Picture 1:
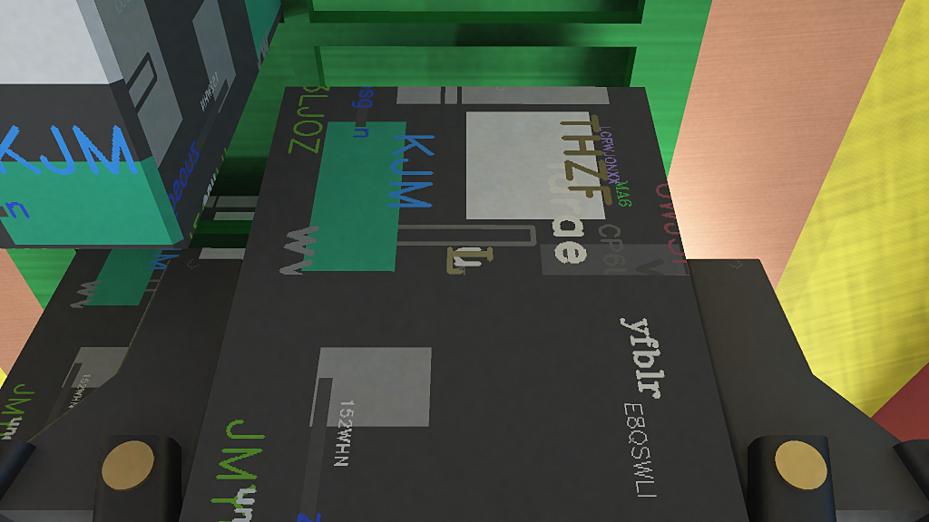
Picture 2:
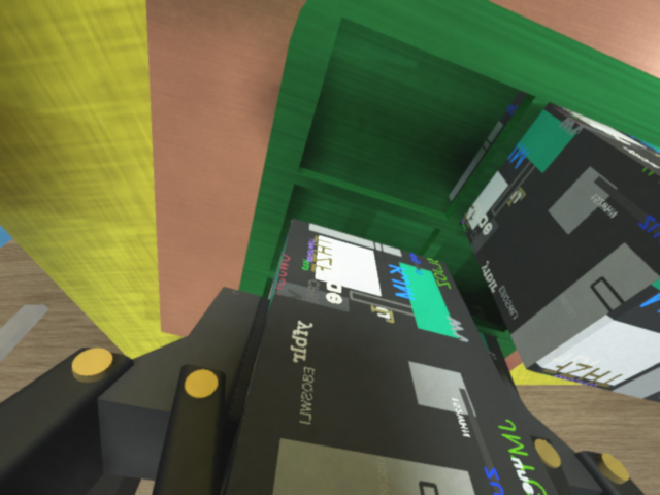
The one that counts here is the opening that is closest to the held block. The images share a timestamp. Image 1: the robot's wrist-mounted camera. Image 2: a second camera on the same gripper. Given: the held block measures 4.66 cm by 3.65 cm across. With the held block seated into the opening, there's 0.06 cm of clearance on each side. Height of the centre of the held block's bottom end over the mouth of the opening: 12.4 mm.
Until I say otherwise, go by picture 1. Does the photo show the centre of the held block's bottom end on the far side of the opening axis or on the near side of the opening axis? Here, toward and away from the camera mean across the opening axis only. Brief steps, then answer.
Picture 1: leading end at [465, 180], opening at [474, 150]
Picture 2: leading end at [349, 286], opening at [349, 251]
Let g be the gap along the axis, d the offset away from picture 1's camera, and s the offset to the right in picture 1
s ≈ -1.4 mm
In picture 1 it looks 4.5 mm out along the axis: 0.59 g + 0.81 d + 0.01 s = 4.5
In picture 2 it looks 10.9 mm out along the axis: 0.66 g - 0.71 d - 0.25 s = 10.9
Solving: g = 12.3 mm, d = -3.4 mm
=> Near side

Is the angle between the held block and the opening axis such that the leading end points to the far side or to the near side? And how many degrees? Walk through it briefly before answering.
Leading end at [465, 180]
30 mm back along its center line: [464, 353]
If it were straight, that would be at [464, 335]
The difference has a component of 19.7 px to the far side
At about 5.12 px/mm, that's 19.7 / 5.12 = 3.8 mm
Its back end leans asin(3.8 / 30) = 7° that way, so its leading end points to the near side
=> Near side, 7 degrees
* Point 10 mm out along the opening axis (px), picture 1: [474, 188]
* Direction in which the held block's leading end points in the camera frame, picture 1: [0.00, -0.79, 0.62]
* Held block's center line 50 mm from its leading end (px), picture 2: [359, 462]
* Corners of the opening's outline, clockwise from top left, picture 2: [294, 183], [441, 229], [390, 302], [269, 270]
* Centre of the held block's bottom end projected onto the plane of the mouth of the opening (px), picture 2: [349, 259]
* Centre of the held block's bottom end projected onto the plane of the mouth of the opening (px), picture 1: [465, 133]
